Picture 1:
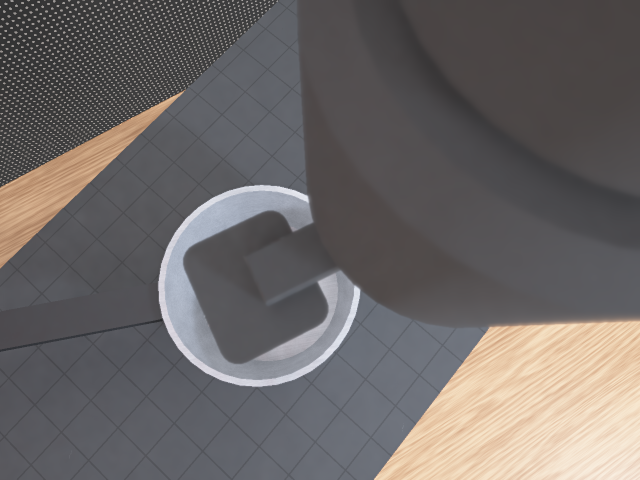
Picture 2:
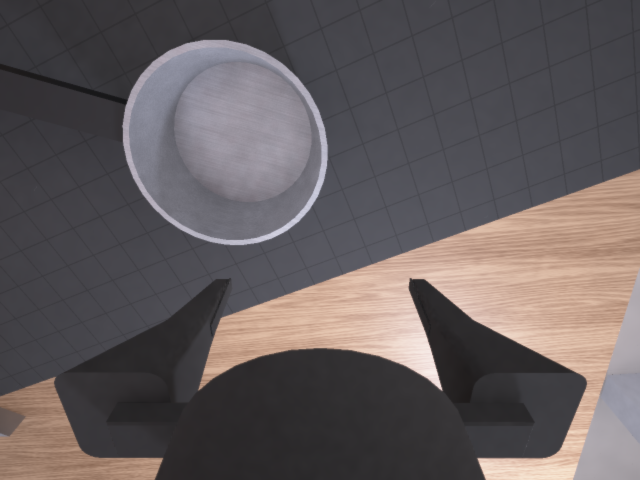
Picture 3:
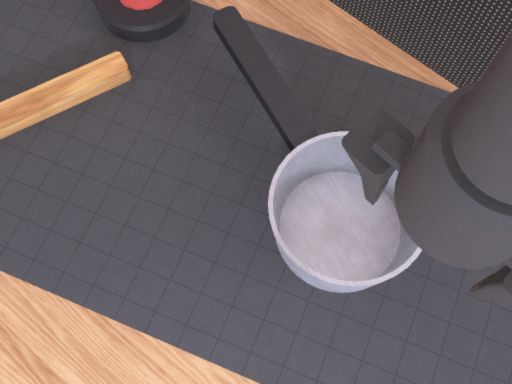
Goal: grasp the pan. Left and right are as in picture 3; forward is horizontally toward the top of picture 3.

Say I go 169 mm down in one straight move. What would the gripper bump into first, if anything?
The pan
